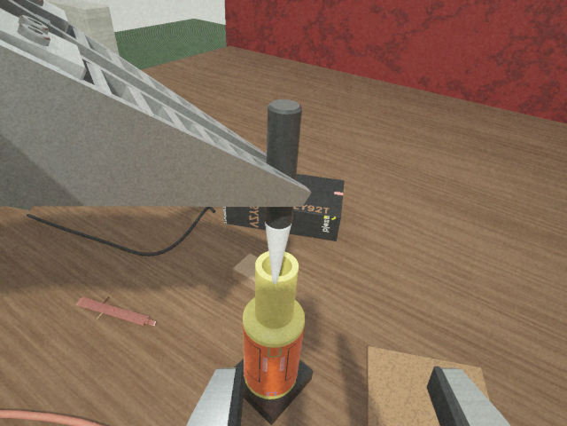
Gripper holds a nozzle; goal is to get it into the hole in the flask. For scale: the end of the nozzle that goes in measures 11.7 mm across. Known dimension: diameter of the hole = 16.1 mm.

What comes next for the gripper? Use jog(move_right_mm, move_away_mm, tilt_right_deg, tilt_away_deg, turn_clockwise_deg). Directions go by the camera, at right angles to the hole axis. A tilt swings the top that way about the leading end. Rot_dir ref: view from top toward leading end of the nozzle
jog(0.6, 12.1, 0, 0, 0)
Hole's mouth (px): (277, 265)
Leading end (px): (274, 281)
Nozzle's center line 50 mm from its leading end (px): (279, 200)
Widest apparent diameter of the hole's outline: 30 px
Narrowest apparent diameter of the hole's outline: 22 px
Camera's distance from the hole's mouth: 19.4 cm

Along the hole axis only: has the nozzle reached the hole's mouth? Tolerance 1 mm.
Yes
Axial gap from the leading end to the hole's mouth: 0.6 mm
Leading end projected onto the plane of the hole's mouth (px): (274, 282)
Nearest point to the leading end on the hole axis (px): (277, 264)
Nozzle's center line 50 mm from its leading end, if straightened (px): (279, 200)
